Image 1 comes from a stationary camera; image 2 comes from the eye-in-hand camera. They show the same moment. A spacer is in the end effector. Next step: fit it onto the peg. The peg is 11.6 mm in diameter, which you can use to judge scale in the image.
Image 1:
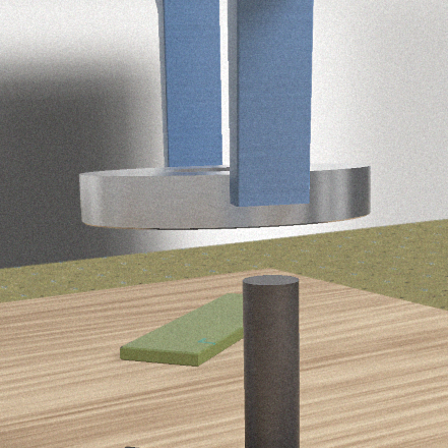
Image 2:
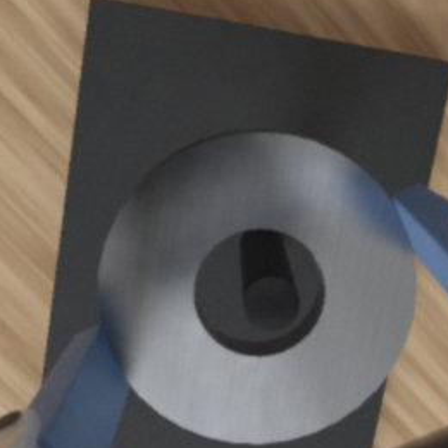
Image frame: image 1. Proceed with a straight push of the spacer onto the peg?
No. Tilt the spacer's rear end 3° closer to the camera, pivoting on its leading end. Move the spacer 9 mm right. Then guide it straight on.
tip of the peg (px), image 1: (270, 279)
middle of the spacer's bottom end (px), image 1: (225, 216)
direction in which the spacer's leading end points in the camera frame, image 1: [0.03, 0.98, 0.21]
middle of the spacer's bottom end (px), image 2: (256, 281)
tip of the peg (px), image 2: (271, 304)
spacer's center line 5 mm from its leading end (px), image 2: (258, 288)
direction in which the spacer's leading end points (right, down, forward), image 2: [-0.09, -0.21, 0.97]
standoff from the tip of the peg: 13 mm
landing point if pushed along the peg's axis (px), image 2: (254, 264)
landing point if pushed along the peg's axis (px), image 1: (227, 282)
